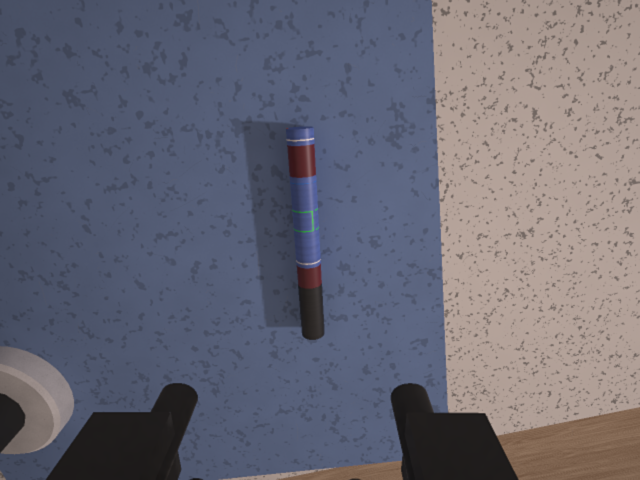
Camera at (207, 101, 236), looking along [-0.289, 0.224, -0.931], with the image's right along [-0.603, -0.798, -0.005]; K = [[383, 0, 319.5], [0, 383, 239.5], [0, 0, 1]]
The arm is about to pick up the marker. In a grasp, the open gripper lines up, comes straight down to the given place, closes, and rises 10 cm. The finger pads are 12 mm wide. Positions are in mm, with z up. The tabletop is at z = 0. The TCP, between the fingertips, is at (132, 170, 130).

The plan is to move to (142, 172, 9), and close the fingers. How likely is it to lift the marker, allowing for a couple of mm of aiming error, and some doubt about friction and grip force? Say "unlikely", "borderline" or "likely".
borderline

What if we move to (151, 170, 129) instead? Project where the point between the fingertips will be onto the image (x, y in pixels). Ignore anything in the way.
(259, 359)

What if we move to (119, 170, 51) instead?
(317, 303)

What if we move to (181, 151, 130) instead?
(240, 266)

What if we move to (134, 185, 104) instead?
(267, 364)
